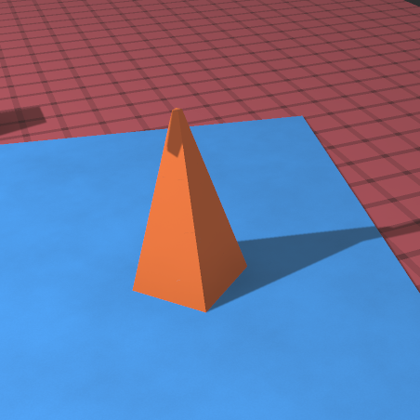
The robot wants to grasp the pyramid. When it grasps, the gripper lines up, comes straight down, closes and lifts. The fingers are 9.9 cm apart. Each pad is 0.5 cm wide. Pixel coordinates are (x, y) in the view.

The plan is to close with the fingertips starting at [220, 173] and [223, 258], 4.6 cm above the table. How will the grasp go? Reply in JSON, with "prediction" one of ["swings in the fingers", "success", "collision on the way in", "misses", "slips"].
{"prediction": "slips"}
